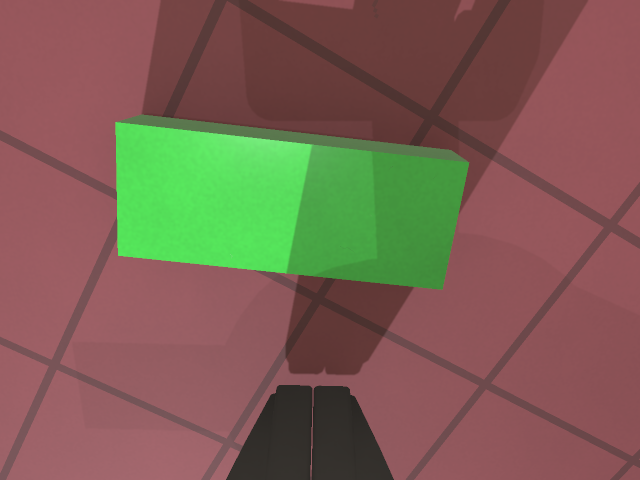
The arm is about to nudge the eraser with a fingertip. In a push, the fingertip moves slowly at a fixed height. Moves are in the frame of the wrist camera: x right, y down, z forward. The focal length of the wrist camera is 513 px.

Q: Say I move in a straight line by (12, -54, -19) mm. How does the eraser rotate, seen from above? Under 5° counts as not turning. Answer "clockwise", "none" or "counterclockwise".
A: counterclockwise
